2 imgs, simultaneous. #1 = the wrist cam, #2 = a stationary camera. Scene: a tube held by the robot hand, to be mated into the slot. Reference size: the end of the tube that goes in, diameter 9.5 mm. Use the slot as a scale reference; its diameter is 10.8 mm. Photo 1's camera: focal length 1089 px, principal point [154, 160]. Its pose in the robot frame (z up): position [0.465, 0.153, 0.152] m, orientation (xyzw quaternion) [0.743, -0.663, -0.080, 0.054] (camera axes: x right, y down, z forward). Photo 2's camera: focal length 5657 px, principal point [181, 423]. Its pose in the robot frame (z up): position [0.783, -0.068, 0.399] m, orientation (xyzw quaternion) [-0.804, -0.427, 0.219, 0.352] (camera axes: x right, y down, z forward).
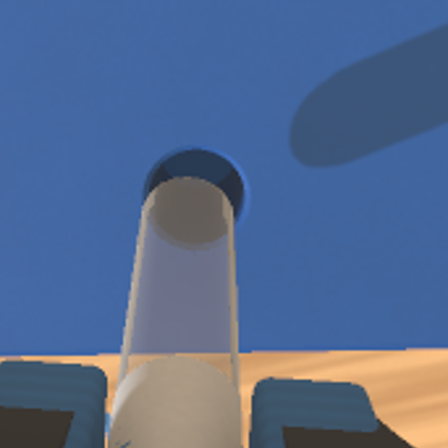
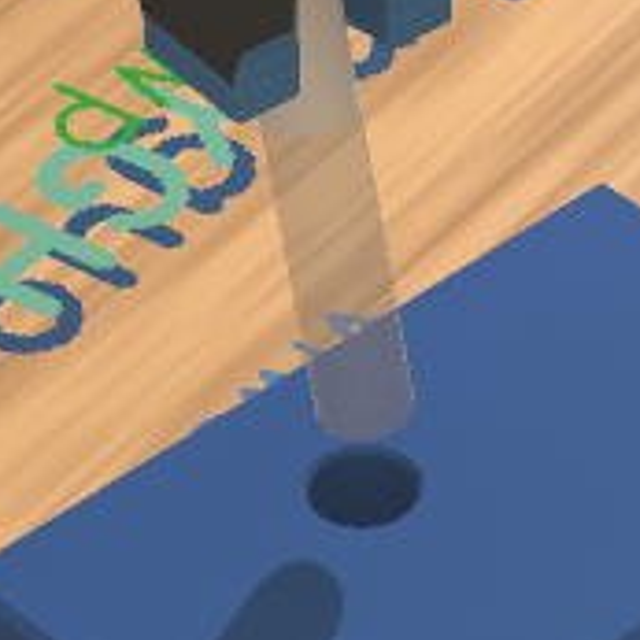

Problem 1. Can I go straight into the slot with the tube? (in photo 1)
No. Swing the tube's tail end 12 deg toward the top of the picture, pivoting on its leading end. Move the tube 0.08 cm right. Then guide it straight in.
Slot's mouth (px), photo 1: [196, 198]
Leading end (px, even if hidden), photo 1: [187, 215]
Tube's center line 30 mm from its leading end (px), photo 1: [178, 382]
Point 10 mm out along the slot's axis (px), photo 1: [195, 219]
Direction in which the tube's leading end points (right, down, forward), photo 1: [0.05, -0.39, 0.92]
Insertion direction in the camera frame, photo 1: [0.05, -0.19, 0.98]
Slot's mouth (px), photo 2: [362, 486]
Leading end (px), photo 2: [366, 415]
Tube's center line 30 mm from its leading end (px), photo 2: [315, 144]
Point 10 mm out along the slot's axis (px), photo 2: [358, 408]
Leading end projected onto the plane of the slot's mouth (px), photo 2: [369, 483]
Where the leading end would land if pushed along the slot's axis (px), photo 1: [189, 196]

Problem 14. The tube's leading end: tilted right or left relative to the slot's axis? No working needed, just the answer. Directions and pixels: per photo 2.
Right

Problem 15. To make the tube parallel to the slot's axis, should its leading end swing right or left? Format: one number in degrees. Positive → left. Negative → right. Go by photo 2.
+7

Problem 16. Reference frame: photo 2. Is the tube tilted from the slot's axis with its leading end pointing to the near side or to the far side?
Near side

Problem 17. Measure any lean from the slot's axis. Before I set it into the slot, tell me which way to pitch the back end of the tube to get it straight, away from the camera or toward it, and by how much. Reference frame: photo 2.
Toward the camera by 10°
